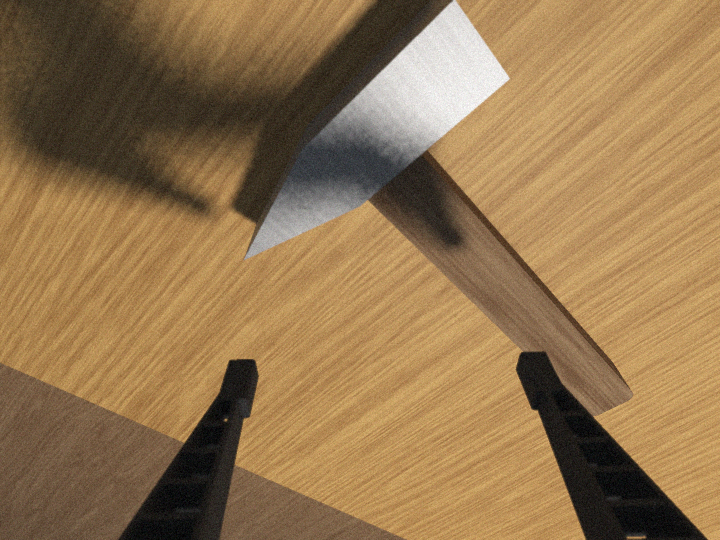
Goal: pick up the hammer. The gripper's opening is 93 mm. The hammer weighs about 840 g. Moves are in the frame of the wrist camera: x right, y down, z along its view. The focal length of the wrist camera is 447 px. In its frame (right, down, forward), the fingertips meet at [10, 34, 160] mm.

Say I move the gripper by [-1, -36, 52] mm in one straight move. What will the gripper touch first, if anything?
The hammer

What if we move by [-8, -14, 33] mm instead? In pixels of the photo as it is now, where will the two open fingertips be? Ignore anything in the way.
[255, 318] and [470, 313]

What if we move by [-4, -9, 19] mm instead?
[257, 336] and [490, 330]

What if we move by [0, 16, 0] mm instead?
[257, 412] and [517, 405]

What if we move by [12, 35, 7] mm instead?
[293, 457] and [542, 450]
